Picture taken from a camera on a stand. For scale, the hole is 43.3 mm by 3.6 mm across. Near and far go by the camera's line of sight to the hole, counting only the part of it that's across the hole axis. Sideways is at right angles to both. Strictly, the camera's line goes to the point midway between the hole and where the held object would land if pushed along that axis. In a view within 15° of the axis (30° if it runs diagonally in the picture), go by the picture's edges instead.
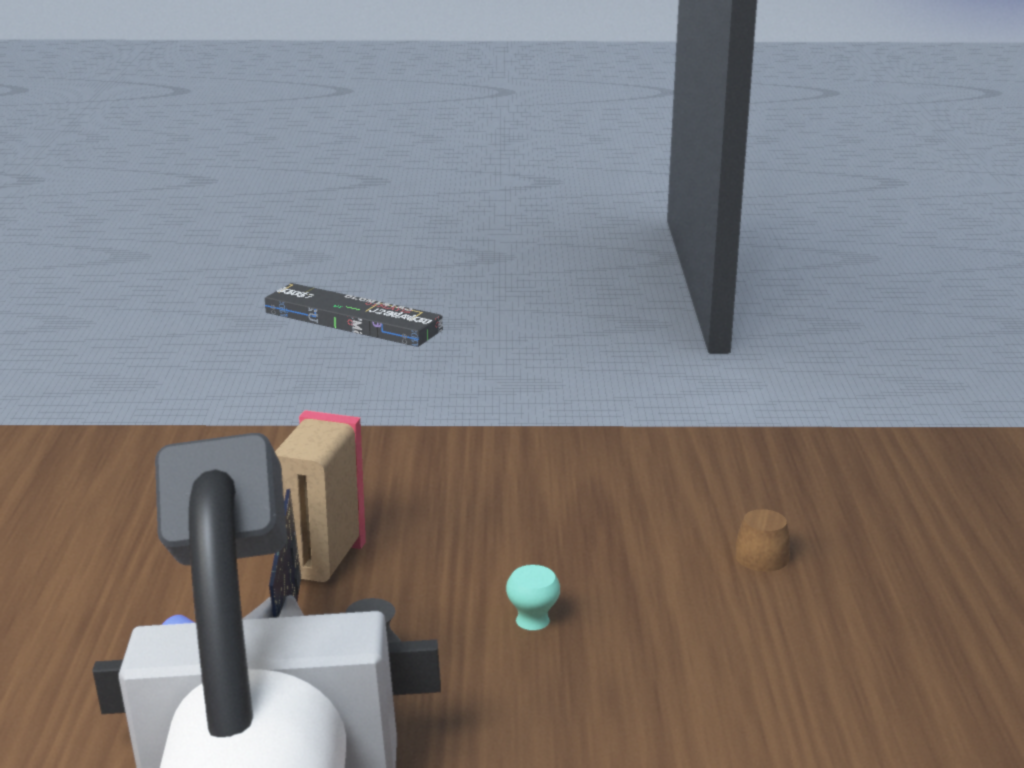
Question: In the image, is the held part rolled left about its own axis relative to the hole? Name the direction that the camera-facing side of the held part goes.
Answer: yes

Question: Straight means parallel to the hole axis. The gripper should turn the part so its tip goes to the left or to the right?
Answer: So the tip goes to the right.

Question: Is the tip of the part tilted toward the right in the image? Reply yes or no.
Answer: no

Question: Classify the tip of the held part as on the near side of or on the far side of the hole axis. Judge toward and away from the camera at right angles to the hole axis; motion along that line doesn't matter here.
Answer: far side

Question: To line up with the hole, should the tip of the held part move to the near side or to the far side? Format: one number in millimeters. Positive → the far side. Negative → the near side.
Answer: -2.9
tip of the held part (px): (294, 532)
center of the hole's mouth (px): (304, 522)
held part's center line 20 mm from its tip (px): (289, 559)
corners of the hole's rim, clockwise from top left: (297, 474), (306, 476), (311, 567), (303, 566)
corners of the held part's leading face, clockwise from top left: (286, 489), (290, 488), (301, 575), (297, 575)
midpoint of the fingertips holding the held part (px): (281, 600)
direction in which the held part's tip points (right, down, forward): [-0.04, -0.43, 0.90]
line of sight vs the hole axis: 38.1 degrees
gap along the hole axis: 6.0 mm
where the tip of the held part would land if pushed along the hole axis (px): (299, 525)
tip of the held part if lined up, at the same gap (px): (299, 529)
